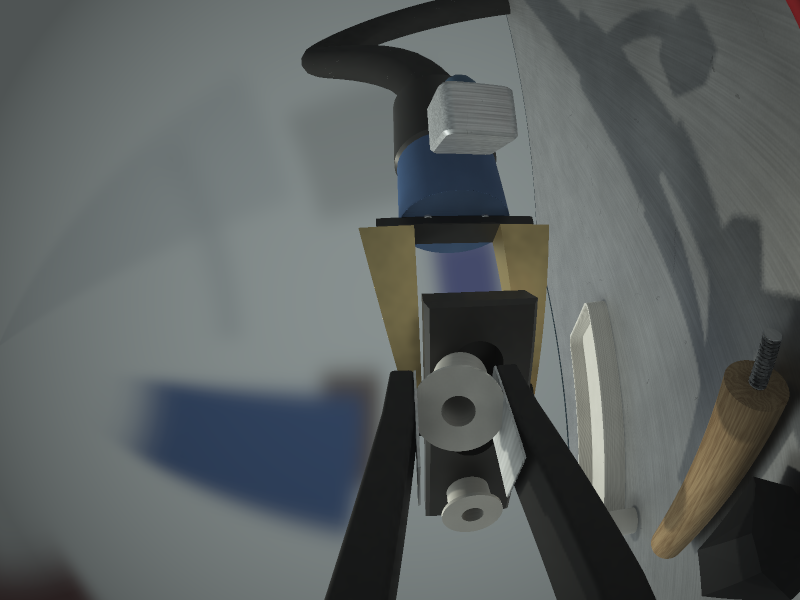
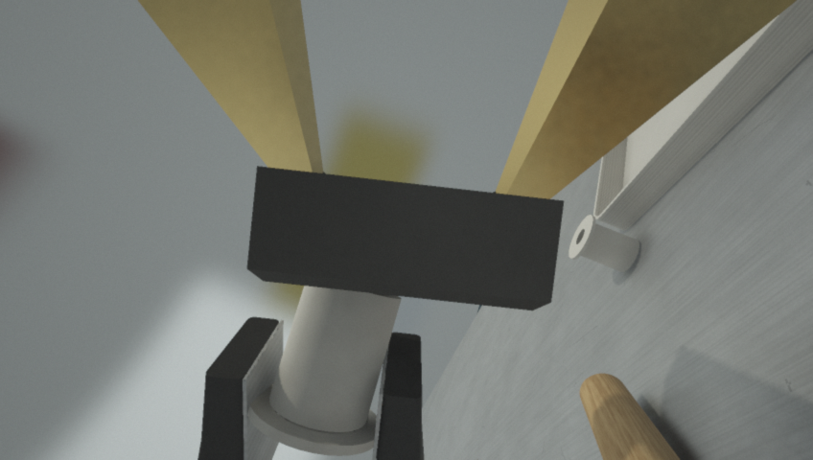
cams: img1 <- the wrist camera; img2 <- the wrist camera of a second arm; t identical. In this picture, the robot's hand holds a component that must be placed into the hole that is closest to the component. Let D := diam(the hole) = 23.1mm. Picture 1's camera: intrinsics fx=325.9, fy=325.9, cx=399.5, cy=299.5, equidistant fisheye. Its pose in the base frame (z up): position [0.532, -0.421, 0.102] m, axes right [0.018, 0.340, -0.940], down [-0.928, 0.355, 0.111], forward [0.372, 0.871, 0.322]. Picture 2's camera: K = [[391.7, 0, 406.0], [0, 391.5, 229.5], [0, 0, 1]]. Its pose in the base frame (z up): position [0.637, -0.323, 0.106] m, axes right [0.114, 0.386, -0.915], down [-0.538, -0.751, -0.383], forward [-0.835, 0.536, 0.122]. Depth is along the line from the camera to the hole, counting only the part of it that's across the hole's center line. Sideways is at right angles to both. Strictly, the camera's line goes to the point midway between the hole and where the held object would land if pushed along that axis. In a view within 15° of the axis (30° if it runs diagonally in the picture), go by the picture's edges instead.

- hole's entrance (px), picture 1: [477, 366]
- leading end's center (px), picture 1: [460, 378]
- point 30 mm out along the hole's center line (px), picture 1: [495, 402]
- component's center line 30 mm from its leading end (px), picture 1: [458, 409]
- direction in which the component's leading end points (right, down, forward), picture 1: [0.19, -0.11, 0.98]
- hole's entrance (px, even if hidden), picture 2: [392, 272]
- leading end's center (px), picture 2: [355, 285]
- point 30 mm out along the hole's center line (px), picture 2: [377, 398]
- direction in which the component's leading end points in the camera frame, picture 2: [0.28, -0.96, 0.10]
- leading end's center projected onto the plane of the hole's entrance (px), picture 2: [357, 266]
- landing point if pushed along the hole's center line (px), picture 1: [458, 373]
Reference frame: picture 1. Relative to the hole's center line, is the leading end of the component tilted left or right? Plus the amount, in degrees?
right, 6°
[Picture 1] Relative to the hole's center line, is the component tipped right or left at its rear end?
left
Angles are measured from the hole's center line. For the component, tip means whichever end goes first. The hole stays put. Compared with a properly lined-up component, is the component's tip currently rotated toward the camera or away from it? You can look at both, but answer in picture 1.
The tip is rotated 11° away from the camera.
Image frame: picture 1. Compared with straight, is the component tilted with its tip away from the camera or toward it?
It's tilted with its tip away from the camera.
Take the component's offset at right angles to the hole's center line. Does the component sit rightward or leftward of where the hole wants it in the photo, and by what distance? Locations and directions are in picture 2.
Leftward, 8.1 mm
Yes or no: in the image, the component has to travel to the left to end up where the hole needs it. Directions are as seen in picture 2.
No
